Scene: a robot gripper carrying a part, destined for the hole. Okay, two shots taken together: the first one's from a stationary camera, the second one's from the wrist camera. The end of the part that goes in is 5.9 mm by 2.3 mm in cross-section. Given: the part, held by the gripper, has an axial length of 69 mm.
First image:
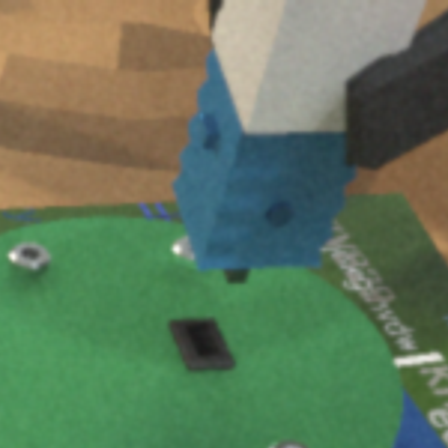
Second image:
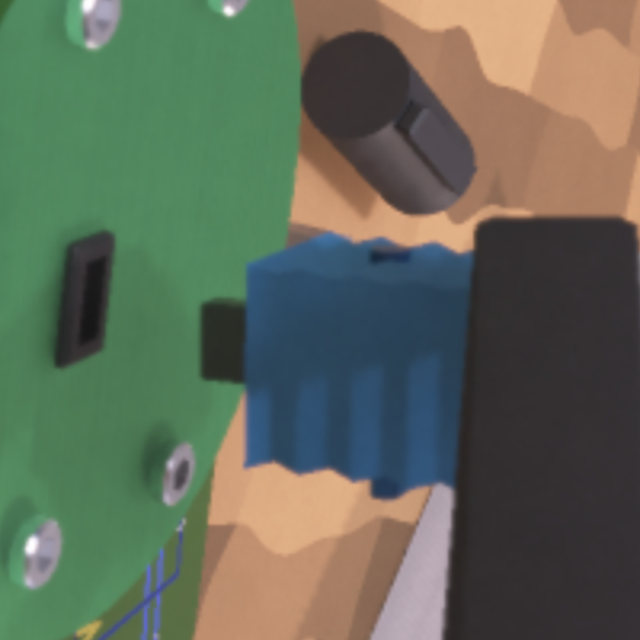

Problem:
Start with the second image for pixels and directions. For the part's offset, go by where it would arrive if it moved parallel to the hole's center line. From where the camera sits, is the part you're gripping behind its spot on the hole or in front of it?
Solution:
In front
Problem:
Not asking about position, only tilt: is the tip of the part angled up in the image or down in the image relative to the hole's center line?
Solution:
Down
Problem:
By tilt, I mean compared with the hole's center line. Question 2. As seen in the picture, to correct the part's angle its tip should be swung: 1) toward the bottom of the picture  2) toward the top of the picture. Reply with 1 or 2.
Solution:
2
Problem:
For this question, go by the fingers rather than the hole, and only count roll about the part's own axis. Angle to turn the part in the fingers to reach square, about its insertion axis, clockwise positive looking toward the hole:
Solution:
-26°
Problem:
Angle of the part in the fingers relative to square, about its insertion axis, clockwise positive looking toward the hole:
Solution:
+26°
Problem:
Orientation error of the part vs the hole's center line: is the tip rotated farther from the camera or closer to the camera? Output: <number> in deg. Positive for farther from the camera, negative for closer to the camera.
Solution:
2
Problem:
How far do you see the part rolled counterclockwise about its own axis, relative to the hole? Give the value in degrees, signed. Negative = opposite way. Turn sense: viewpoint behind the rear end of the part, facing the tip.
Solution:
-2
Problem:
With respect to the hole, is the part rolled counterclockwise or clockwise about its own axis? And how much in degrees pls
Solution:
2 degrees clockwise
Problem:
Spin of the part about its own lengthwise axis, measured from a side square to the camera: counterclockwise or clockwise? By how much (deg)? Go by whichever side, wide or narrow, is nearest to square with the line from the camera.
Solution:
14 degrees counterclockwise
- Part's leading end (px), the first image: [230, 267]
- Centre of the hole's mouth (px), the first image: [202, 339]
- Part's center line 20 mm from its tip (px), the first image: [276, 129]
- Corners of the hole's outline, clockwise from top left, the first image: [183, 324], [207, 323], [222, 355], [198, 356]
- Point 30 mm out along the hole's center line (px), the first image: [258, 120]
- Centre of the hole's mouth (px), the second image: [92, 301]
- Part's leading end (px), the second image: [207, 337]
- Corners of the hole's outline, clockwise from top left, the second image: [86, 263], [107, 255], [97, 338], [77, 347]
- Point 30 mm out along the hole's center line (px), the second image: [453, 392]
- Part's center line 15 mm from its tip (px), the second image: [392, 358]
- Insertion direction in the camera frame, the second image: [-0.93, -0.21, 0.29]
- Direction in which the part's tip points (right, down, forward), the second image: [-0.95, -0.08, 0.32]
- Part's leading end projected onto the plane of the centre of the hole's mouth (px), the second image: [83, 306]
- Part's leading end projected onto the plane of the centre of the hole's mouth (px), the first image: [212, 338]
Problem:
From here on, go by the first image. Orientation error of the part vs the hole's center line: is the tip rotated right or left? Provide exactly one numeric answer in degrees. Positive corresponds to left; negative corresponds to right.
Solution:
3
